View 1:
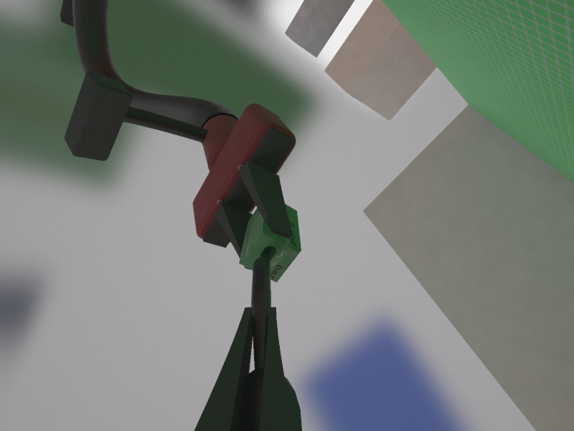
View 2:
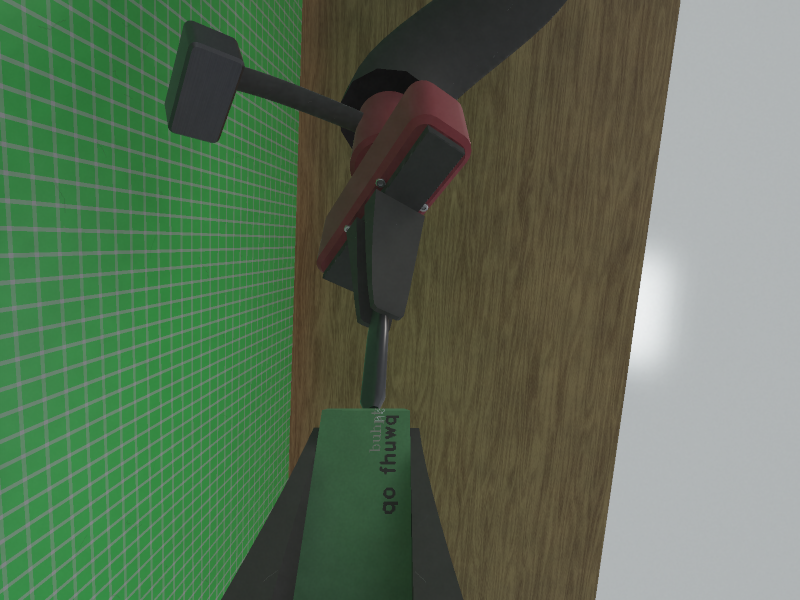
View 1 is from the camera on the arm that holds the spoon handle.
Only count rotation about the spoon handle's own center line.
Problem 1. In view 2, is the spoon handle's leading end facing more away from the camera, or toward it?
toward

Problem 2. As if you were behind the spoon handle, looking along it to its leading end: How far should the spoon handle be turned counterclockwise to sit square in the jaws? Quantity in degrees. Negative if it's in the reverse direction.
-13
